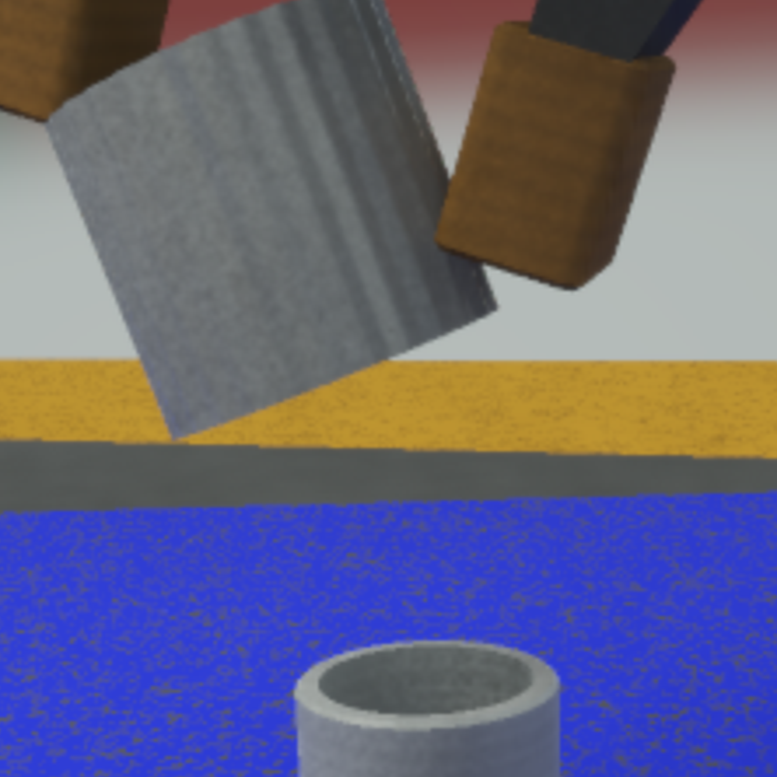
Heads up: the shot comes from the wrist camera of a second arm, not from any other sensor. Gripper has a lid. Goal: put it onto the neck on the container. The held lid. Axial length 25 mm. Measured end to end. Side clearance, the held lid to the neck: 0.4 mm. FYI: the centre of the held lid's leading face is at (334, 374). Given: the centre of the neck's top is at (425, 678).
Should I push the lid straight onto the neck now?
Not yet. Swing the lid's upper end 18.6° to the right and 6.3° toward the viewer, pivoting on its bottom. Shift the lid 6 mm to the right and 4 mm toward the viewer. Then slide it straight on.
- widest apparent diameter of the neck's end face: 253 px
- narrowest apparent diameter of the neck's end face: 80 px
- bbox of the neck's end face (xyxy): [299, 640, 552, 721]
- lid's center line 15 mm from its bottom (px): (260, 185)
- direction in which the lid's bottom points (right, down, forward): [0.37, 0.92, 0.15]
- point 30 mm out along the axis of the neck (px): (410, 283)
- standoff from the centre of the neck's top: 23 mm
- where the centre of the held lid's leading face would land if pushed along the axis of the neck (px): (349, 664)
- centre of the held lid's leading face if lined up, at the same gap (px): (413, 378)
